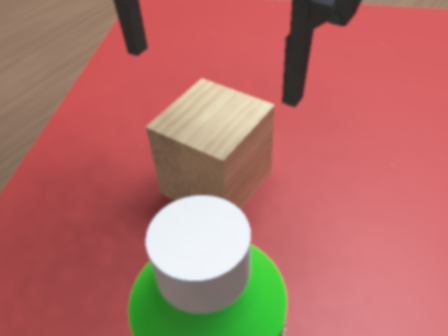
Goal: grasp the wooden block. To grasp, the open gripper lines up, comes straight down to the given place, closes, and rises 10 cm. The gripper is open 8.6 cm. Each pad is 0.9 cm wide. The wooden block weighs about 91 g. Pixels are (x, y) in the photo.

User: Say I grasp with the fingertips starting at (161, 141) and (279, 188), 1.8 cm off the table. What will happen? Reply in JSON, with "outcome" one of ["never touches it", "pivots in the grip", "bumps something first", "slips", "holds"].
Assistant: {"outcome": "holds"}
